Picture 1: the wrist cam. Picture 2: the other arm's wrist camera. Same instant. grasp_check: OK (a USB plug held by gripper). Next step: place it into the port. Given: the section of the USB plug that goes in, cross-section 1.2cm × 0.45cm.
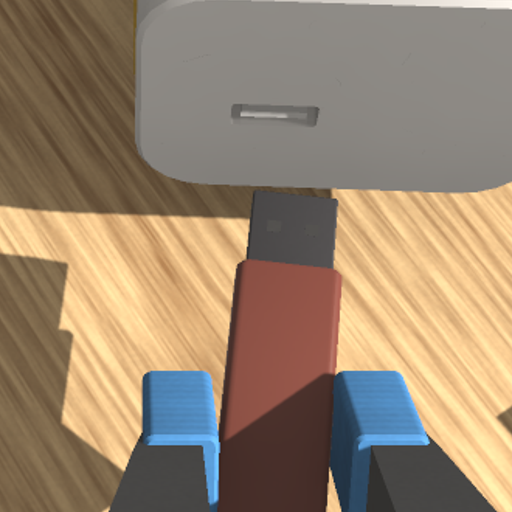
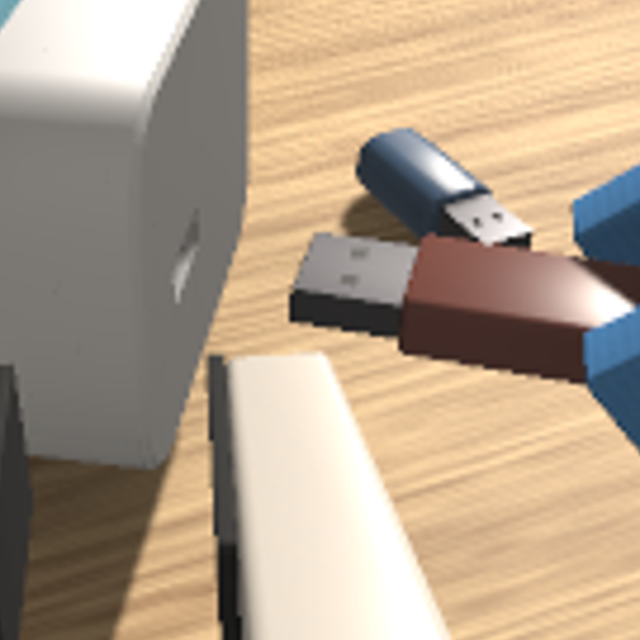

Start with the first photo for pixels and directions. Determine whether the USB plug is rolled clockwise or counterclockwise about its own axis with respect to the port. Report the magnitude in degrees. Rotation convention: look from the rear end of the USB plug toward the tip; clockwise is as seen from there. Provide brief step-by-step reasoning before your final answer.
Across its tip, its midline runs from x=252, y=196 to x=336, y=206
Matched to the port, that would run from x=252, y=197 to x=336, y=206
So it's rolled about 0°
Final answer: 0 degrees
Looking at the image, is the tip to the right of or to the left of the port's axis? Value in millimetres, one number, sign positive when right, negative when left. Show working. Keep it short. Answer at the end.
Tip at x=294, y=201, port at x=274, y=115
Gap along the axis ≈ 12.3 mm
Pushed straight in, it lands at x=293, y=130
Its miss has a component of 19.0 px right
Scale that way ≈ 6.9 px/mm
Offset = 19.0 / 6.9 = 2.8 mm
Final answer: 2.8
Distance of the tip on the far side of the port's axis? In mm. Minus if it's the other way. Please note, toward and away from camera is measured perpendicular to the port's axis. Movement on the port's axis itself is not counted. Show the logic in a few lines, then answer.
The first photo: tip at x=294, y=201, port at x=274, y=115
The second photo: tip at x=302, y=275, port at x=186, y=254
Let g be the gap along the axis, d the offset away from the first photo's camera, and s the offset to the right in the first photo
s ≈ 2.7 mm
In the first photo it looks 12.2 mm out along the axis: 0.82 g + 0.58 d = 12.2
In the second photo it looks 1.1 mm across the axis (down is positive): 0.76 d - 0.65 s = 1.1
Solving: g = 12.2 mm, d = 3.8 mm
Final answer: 3.8
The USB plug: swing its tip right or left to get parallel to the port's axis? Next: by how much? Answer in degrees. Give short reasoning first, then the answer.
Tip at x=294, y=201
30 mm back along its center line: x=277, y=394
If it were straight, that would be at x=297, y=394
The difference has a component of 19.6 px left
At about 7.58 px/mm, that's 19.6 / 7.58 = 2.6 mm
Its rear end leans asin(2.6 / 30) = 5° that way, so its tip points right
Final answer: left, 5 degrees
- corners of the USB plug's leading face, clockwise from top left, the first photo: x=253, y=188, x=338, y=198, x=334, y=214, x=251, y=204
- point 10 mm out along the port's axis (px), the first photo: x=274, y=173
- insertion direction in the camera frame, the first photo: [0.04, -0.88, 0.47]
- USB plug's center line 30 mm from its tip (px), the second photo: x=581, y=319
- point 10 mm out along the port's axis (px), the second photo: x=277, y=262
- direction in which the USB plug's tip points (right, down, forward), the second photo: [-0.95, -0.17, 0.26]
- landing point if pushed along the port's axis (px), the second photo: x=193, y=265
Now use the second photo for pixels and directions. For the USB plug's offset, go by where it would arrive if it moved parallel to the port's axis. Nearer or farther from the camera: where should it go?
nearer
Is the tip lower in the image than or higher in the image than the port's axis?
lower
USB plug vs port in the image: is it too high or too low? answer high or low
low
